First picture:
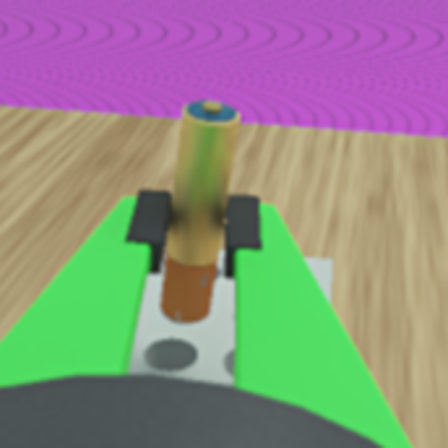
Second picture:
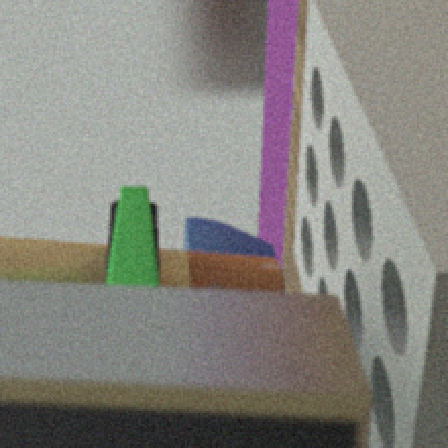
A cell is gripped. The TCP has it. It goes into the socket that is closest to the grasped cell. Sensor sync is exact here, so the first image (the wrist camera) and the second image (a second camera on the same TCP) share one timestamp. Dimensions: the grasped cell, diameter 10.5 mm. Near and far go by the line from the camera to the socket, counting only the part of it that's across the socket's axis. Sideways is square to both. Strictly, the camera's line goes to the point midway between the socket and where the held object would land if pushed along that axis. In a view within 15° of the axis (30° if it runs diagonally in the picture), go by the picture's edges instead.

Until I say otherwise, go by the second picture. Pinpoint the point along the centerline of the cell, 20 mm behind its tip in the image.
(144, 284)

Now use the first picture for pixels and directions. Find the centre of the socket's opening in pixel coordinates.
(170, 354)

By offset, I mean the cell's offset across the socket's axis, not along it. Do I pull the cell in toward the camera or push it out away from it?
Push it out away from the camera, 1.1 mm.

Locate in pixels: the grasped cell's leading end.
(184, 308)

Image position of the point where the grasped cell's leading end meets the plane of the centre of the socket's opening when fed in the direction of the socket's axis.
(185, 357)

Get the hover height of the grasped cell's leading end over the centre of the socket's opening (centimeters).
1.17

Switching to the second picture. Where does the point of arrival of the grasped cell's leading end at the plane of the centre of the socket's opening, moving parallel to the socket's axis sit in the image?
(355, 295)

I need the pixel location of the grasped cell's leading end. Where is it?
(276, 294)

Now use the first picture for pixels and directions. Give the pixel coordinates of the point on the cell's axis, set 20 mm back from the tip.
(196, 224)

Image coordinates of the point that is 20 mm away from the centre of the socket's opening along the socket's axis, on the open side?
(169, 269)

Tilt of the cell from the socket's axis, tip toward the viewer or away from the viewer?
away

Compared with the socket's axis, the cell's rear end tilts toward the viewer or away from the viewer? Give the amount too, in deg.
5° toward

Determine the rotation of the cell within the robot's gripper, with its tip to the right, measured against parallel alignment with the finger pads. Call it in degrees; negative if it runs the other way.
-5

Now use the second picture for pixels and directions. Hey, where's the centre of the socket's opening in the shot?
(353, 309)

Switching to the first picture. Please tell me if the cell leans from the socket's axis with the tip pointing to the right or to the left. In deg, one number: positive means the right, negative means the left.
-7

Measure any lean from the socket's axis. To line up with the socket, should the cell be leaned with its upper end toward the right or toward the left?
Its upper end should be leaned toward the left.
